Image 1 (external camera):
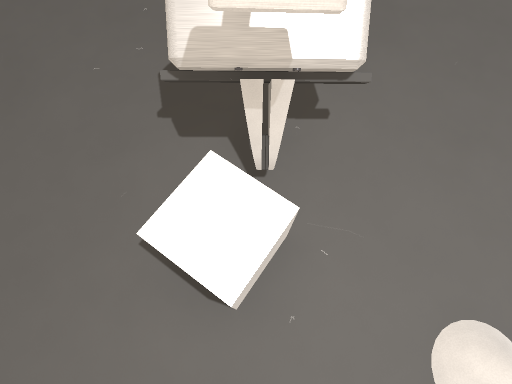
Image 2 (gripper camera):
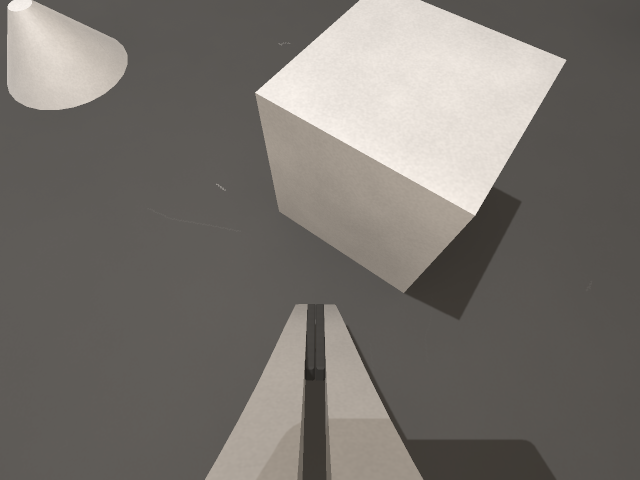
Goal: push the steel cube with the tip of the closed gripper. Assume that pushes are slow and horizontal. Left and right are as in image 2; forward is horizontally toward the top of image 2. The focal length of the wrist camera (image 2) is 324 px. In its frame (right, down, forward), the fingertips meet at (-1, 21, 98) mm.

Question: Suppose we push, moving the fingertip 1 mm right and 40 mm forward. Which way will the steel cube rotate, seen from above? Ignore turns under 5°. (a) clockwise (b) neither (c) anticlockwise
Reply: a
